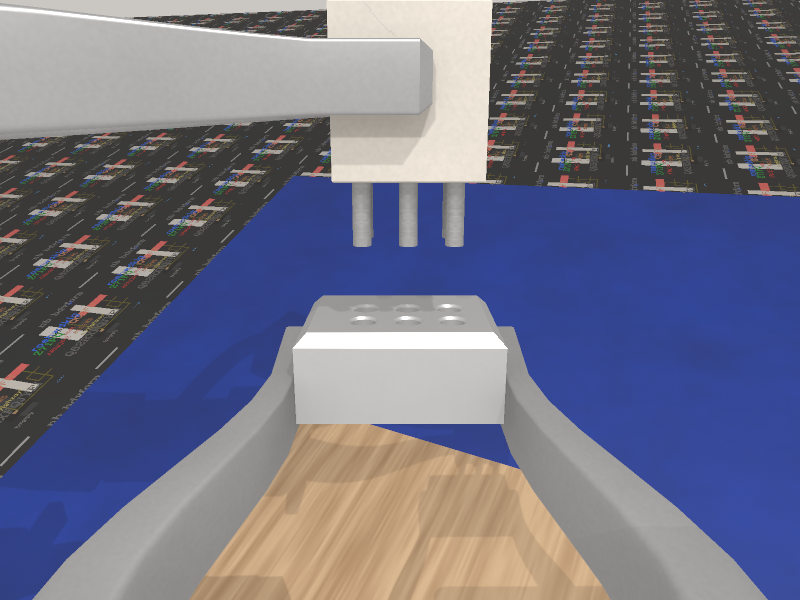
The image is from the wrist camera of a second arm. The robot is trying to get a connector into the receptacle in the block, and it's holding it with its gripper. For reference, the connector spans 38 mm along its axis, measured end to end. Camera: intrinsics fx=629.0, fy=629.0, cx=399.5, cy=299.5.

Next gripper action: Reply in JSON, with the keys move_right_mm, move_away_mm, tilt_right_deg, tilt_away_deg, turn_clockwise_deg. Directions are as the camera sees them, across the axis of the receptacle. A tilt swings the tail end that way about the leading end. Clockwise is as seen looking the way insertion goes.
{"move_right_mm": 0.0, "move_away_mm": 0.0, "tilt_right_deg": 0, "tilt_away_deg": 0, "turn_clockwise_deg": 0}

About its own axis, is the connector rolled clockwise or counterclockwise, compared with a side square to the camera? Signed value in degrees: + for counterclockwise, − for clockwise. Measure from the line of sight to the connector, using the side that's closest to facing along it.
1

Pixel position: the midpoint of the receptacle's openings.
[407, 314]

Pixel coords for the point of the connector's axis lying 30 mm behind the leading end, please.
[408, 63]

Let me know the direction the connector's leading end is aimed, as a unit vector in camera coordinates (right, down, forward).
[0.00, 0.96, 0.27]

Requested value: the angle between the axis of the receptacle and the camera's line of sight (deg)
73°

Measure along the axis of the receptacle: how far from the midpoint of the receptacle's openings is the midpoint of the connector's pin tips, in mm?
13.8 mm

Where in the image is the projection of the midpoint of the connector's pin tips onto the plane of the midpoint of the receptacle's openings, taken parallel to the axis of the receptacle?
[407, 314]
